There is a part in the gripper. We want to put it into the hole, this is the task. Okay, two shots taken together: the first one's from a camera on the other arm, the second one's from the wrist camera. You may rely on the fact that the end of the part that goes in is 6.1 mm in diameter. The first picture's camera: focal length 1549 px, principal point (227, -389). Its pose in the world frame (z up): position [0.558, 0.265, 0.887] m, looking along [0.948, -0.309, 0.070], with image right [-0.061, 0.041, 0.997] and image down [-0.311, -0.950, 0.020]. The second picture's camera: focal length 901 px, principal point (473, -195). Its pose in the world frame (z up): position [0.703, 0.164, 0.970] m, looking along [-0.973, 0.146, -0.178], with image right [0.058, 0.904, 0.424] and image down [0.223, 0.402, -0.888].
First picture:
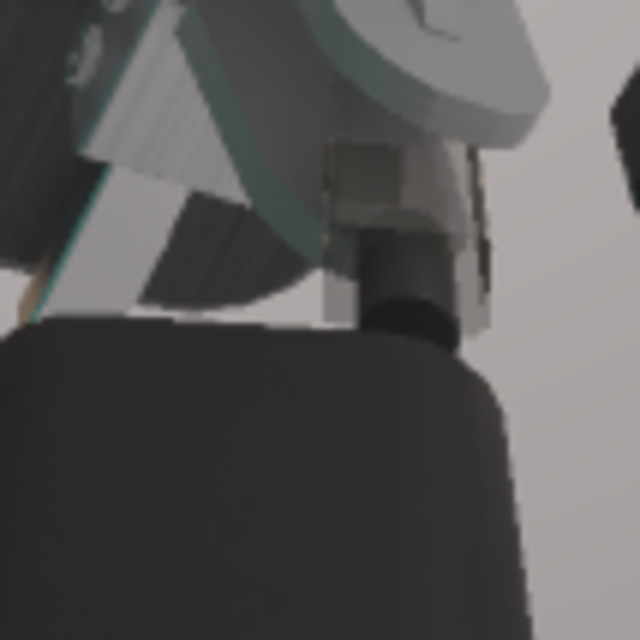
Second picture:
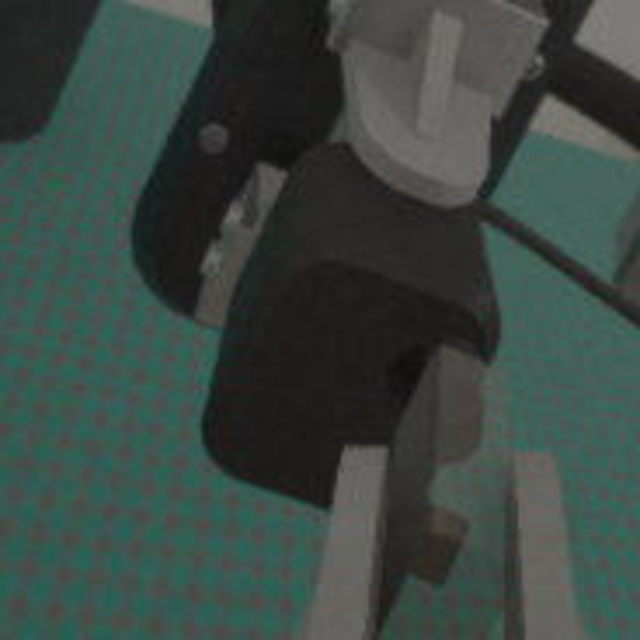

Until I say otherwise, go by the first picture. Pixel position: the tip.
(407, 340)

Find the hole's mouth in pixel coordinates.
(304, 409)

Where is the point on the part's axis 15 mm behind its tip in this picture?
(403, 197)

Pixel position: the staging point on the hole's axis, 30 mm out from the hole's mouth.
(311, 84)

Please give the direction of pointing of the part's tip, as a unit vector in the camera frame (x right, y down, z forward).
[-0.09, 0.18, -0.98]

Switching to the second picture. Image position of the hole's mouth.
(418, 378)

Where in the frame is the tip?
(450, 366)

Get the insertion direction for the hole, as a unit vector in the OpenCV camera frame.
[-0.11, -0.11, 0.99]

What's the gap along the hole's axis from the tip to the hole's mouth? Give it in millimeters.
5 mm

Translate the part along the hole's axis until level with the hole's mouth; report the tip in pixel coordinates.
(446, 330)

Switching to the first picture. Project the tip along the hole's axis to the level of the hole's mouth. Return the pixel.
(412, 410)

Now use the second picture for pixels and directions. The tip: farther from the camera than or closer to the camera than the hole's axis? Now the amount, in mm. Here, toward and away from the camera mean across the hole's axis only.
5 mm closer

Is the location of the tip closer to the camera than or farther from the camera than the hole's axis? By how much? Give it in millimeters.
5 mm closer

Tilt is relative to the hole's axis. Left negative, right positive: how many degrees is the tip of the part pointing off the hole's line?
5°

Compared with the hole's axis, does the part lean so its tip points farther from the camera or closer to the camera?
Farther

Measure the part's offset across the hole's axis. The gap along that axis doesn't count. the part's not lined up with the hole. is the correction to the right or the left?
to the left

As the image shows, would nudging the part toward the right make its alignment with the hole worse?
Yes
